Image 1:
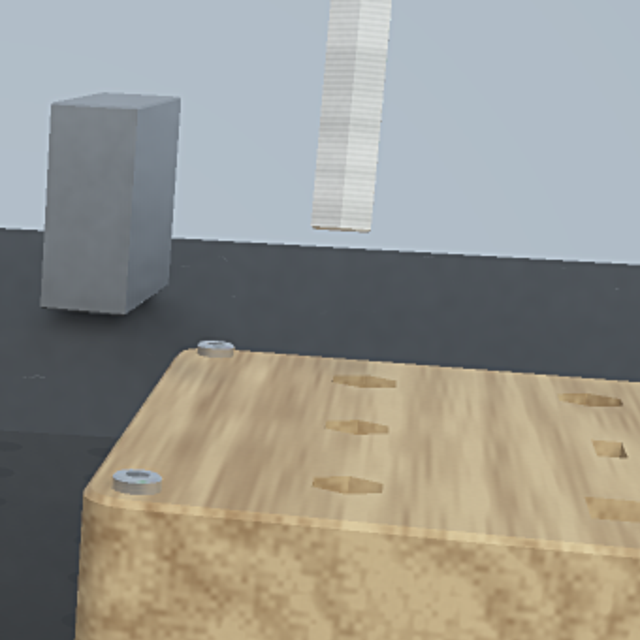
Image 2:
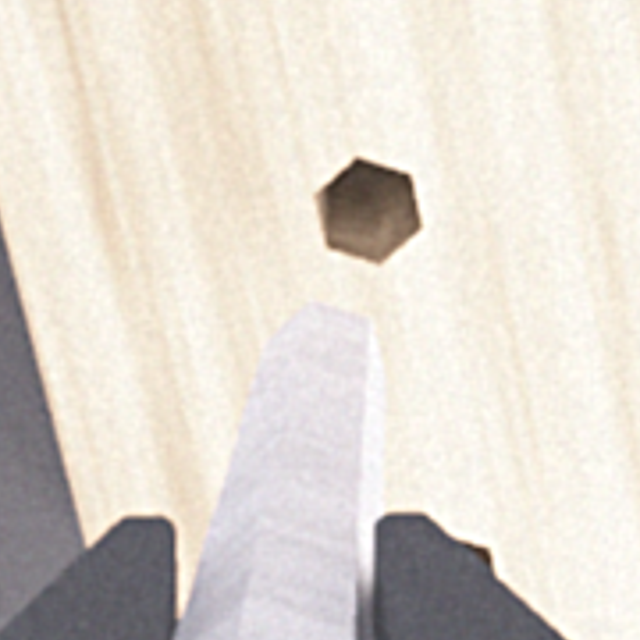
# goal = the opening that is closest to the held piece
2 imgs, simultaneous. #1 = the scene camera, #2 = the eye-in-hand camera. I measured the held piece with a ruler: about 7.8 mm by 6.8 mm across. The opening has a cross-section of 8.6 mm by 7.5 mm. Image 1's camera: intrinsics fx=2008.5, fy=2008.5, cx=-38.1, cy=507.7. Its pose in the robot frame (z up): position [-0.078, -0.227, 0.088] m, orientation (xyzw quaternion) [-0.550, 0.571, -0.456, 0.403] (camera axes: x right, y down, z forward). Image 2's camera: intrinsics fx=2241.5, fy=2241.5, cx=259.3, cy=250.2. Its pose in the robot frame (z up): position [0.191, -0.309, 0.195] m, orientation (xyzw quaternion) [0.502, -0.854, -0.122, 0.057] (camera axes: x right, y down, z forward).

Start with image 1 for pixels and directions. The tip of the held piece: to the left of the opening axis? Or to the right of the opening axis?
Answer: left
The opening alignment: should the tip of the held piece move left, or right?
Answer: right
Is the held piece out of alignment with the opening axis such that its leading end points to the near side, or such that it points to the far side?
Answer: near side
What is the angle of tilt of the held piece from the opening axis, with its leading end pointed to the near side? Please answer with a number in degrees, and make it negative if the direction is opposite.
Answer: 7
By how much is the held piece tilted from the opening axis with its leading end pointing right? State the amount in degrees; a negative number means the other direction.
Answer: 0
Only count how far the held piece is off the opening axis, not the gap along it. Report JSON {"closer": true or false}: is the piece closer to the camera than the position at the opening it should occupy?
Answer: {"closer": true}
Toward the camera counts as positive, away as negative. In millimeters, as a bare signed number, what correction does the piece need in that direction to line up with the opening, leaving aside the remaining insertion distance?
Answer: -3
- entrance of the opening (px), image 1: [357, 427]
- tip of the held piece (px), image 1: [340, 230]
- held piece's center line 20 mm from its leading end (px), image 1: [356, 54]
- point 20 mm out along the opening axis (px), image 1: [372, 260]
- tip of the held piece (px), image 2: [324, 358]
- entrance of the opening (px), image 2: [368, 211]
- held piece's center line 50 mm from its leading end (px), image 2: [289, 586]
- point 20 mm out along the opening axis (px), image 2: [375, 288]
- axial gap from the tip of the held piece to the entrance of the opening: 24 mm
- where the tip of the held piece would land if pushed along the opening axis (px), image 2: [324, 257]
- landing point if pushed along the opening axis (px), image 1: [322, 429]
